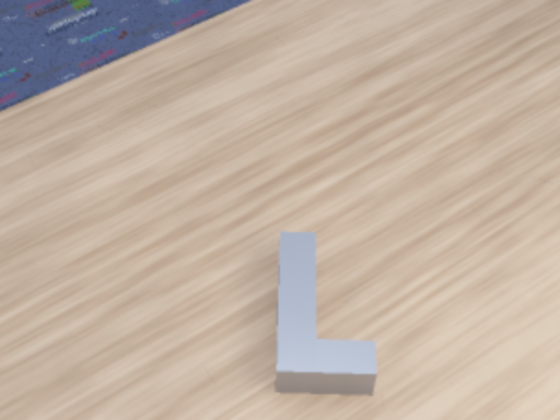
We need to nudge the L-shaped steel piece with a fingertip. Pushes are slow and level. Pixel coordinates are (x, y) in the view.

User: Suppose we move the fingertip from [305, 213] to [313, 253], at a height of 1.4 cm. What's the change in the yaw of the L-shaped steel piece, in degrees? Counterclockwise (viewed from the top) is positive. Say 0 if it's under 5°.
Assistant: 0
